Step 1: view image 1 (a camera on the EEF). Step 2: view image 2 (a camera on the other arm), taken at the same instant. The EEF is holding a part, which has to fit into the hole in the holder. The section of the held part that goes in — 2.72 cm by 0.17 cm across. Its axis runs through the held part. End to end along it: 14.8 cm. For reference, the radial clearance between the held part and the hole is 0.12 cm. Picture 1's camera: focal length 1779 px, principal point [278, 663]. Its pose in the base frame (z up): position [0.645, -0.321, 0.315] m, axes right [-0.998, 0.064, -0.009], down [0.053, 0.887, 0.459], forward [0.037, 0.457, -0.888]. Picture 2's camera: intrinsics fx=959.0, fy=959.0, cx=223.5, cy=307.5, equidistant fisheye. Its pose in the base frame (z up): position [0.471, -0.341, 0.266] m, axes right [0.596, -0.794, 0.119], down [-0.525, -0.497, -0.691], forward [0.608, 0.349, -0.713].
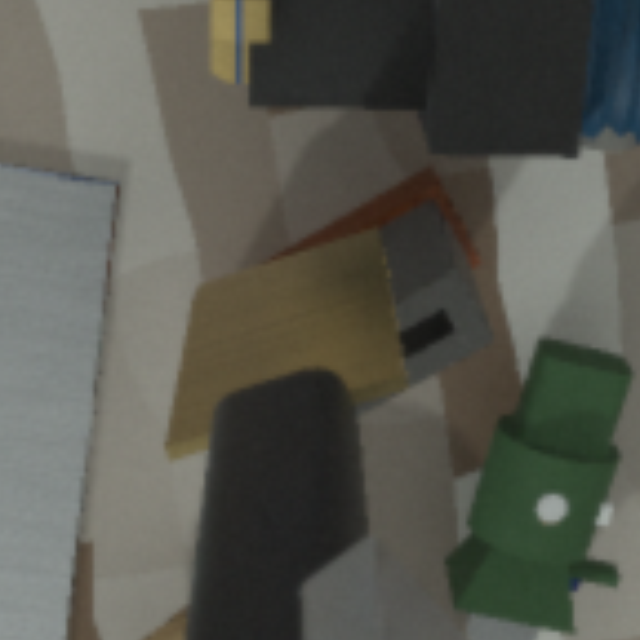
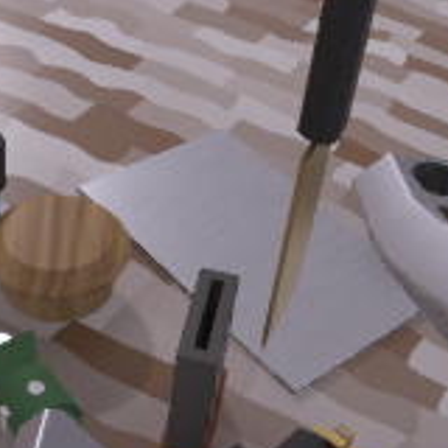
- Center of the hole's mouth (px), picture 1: [361, 368]
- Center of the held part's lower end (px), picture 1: [288, 258]
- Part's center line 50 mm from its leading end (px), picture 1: [286, 367]
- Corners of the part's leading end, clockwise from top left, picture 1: [198, 284], [377, 227], [379, 233], [200, 290]
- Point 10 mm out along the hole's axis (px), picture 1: [364, 390]
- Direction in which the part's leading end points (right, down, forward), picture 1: [0.01, -0.46, 0.89]
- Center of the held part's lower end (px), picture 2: [278, 319]
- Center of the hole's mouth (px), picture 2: [209, 313]
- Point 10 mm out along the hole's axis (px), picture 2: [213, 289]
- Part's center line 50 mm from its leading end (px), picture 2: [308, 187]
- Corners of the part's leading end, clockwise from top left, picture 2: [291, 291], [294, 292], [263, 350], [260, 349]
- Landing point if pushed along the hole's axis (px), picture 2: [276, 325]
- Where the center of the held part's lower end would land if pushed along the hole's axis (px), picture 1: [288, 254]
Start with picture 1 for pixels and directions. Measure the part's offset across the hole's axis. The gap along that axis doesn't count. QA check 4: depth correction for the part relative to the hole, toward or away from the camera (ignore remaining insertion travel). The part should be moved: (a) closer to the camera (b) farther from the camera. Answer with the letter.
b
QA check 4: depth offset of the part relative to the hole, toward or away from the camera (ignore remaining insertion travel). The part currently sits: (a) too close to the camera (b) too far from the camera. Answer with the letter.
a
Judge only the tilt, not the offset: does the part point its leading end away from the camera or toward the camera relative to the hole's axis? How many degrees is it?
0.0°
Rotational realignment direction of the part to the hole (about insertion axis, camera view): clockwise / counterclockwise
counterclockwise
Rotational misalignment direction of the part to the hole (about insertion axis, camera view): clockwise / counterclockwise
clockwise
